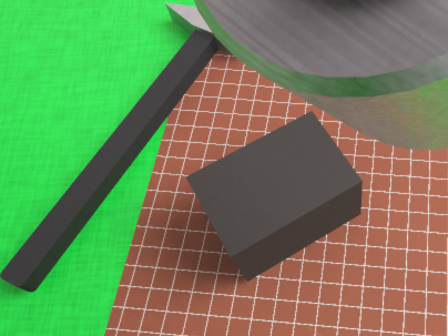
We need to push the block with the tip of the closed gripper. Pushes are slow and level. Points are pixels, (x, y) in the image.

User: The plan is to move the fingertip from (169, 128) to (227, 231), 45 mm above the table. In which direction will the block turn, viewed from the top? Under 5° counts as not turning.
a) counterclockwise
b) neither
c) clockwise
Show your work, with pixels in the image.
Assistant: In the image, it goes mostly down.
The center of mass is at (279, 196). Projected to the push's height, it's at (276, 187).
The push's line passes left of the center of mass.
Pushing down, left of the center of mass, turns it counterclockwise.
Answer: a
